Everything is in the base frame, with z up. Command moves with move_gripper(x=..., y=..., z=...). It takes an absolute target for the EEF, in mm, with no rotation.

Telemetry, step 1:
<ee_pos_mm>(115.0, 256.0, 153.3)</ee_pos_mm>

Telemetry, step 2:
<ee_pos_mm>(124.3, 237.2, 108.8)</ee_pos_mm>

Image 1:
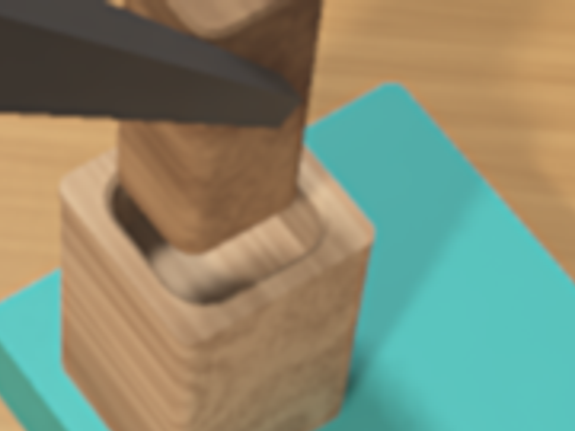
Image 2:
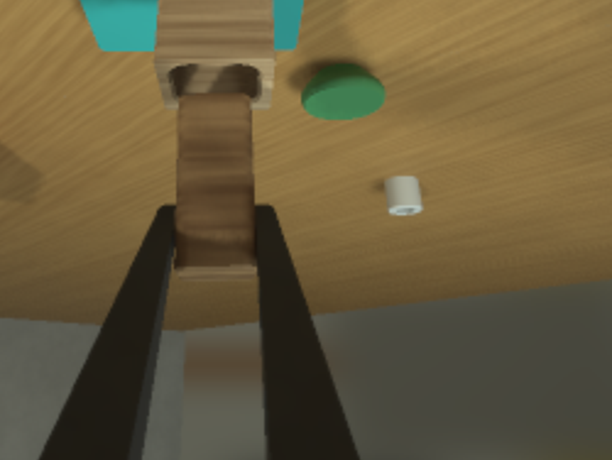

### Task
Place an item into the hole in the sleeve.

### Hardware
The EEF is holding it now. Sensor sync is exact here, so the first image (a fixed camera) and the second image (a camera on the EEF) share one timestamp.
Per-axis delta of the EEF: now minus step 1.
(9.3, -18.8, -44.5)
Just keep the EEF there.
move_gripper(x=124.3, y=237.2, z=108.8)
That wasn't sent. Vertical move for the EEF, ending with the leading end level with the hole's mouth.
move_gripper(x=124.3, y=237.2, z=100.8)
